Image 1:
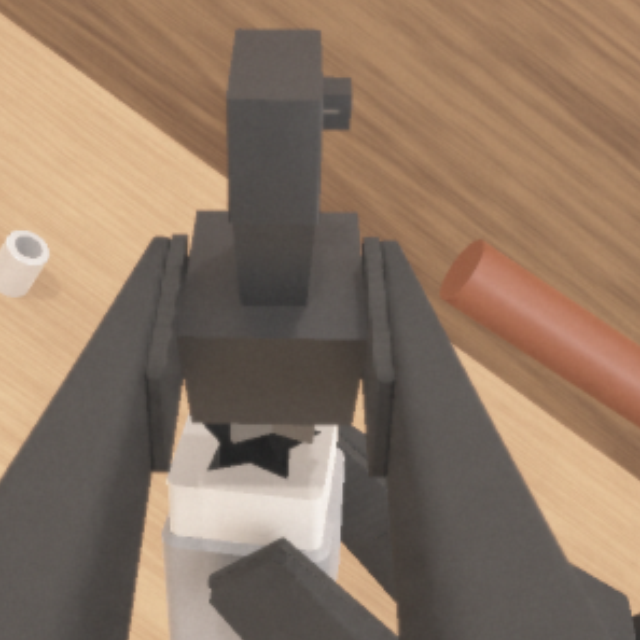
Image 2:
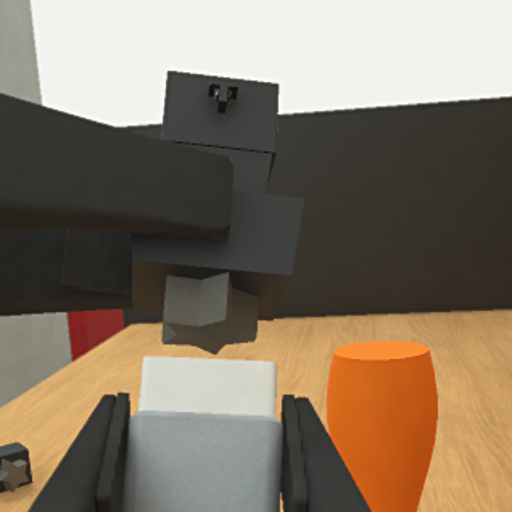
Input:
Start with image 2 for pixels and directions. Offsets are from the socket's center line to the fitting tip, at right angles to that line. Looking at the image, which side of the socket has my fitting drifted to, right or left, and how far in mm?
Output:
Left, 2.3 mm
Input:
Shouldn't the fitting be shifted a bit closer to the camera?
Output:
No
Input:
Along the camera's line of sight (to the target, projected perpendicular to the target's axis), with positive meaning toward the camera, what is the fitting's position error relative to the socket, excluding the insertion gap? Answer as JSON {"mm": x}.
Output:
{"mm": 3.0}
